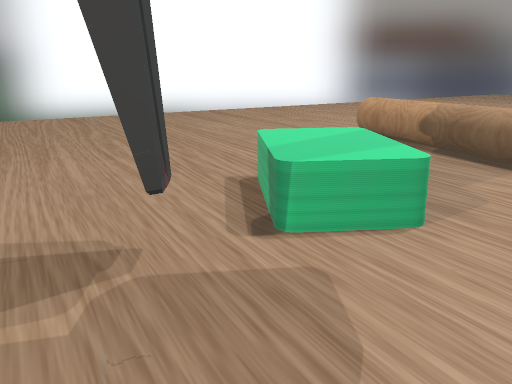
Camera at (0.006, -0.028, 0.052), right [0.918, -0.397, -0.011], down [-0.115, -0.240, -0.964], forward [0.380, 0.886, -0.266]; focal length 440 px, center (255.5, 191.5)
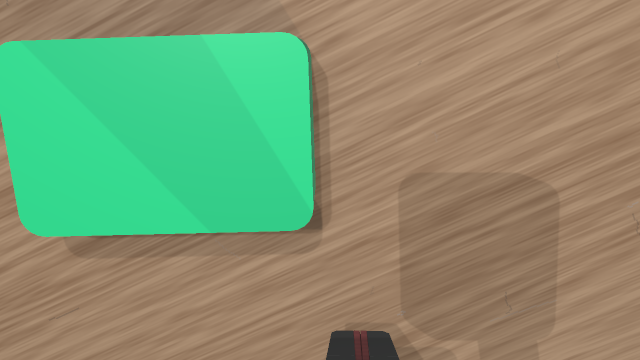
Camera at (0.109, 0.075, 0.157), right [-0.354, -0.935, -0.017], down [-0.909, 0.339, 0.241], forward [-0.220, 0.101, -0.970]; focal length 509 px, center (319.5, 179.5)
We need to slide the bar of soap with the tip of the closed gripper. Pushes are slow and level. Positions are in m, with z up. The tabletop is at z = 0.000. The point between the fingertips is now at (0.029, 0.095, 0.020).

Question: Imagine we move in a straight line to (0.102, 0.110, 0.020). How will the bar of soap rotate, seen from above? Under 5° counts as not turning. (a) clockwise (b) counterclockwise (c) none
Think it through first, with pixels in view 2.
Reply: The push goes from (359, 335) to (215, 124).
In view 2, it goes mostly up.
The center of mass is at (170, 133). Projected to the push's height, it's at (162, 137).
The push's line passes right of the center of mass.
Pushing up, right of the center of mass, turns it counterclockwise.
Answer: b

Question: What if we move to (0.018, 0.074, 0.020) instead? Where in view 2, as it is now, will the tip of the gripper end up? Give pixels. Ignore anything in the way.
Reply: (437, 343)

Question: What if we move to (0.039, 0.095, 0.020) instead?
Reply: (347, 305)
